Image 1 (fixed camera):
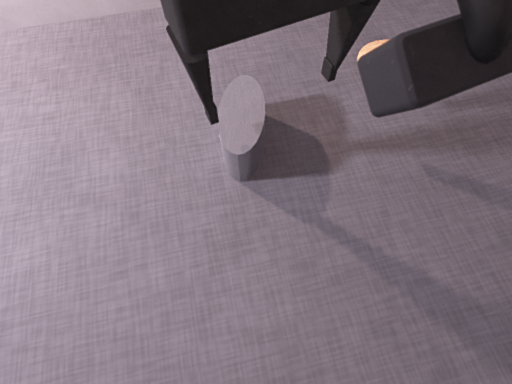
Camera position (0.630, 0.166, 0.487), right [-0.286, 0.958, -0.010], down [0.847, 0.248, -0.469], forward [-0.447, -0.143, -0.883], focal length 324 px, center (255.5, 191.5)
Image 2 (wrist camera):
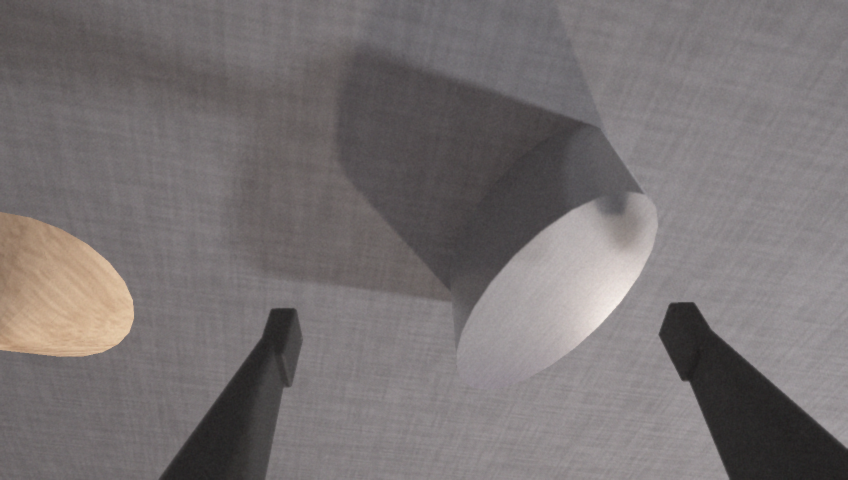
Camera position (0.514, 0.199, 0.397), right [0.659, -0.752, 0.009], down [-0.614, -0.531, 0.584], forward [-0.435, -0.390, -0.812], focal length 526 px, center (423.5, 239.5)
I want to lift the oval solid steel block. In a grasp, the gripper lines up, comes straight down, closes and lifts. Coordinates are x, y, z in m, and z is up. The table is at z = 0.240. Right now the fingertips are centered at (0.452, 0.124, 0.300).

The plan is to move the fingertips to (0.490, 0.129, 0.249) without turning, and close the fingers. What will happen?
It slips out of the fingers as they lift.

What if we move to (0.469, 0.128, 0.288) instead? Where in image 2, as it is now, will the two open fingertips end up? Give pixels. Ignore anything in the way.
(332, 250) and (692, 245)

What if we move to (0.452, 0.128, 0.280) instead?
(302, 268) and (629, 263)

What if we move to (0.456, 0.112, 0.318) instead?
(337, 395) and (735, 389)

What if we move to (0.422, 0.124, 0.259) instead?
(273, 287) and (544, 283)

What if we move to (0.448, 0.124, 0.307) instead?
(286, 354) and (661, 348)

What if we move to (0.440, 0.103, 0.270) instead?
(350, 308) and (633, 304)

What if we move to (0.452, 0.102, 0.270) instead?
(375, 290) and (668, 286)

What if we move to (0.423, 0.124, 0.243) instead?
(284, 256) and (536, 252)
